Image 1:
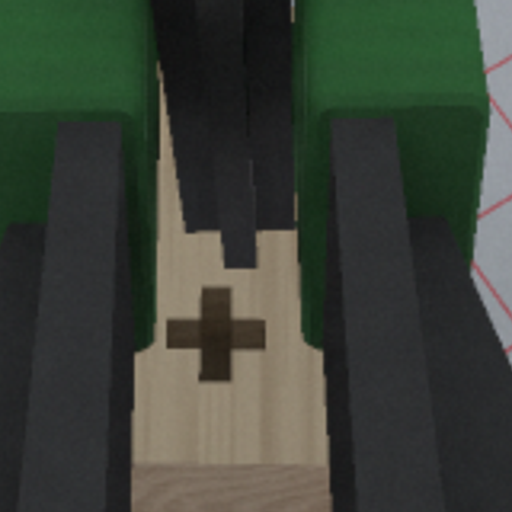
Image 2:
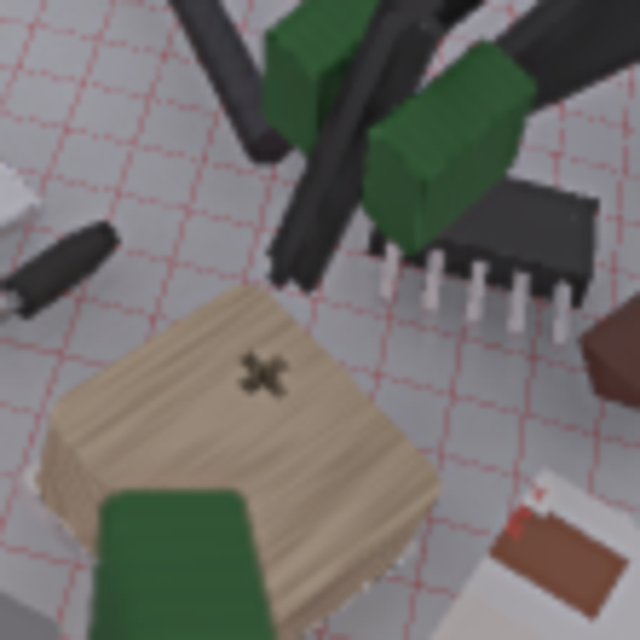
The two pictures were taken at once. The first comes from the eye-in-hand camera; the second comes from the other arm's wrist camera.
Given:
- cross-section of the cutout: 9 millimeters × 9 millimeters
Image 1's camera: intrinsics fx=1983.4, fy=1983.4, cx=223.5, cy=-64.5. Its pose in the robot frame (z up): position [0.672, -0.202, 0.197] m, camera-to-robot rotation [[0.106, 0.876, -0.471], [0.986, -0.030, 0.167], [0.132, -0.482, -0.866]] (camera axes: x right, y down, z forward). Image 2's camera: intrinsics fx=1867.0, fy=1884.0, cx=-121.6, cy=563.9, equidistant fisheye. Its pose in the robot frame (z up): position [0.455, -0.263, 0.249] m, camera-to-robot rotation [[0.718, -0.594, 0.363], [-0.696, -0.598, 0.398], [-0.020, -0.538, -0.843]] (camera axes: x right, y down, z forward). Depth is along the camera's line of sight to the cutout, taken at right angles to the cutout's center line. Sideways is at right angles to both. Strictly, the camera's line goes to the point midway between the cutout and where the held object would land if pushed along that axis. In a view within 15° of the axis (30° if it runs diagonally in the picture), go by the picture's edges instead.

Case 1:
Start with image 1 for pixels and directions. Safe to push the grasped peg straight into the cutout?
Not yet. Swing the grasped peg's back end 3 deg right, pivoting on its leading end. Shift the grasped peg 2 mm left and 1 mm toward the camera. Then push it straight in.
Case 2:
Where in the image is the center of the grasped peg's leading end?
(239, 217)
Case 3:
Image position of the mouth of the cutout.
(215, 333)
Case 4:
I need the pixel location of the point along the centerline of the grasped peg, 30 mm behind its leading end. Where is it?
(226, 50)
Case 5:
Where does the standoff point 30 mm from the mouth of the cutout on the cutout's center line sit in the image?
(217, 212)
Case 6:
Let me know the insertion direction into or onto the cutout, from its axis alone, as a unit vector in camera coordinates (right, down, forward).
[-0.01, 0.49, 0.87]
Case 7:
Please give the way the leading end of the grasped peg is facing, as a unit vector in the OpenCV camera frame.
[0.04, 0.49, 0.87]
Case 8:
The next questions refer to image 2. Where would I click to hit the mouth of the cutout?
(263, 375)
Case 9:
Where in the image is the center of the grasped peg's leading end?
(291, 271)
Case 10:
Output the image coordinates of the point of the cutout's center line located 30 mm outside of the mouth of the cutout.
(311, 261)
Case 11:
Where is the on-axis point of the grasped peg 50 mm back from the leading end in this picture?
(397, 48)
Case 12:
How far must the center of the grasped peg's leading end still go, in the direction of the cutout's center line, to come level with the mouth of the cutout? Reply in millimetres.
26 mm
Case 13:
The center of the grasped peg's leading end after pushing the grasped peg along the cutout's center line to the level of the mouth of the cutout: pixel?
(251, 370)
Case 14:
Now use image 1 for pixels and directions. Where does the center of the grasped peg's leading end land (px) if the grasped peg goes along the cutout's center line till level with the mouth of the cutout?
(235, 322)
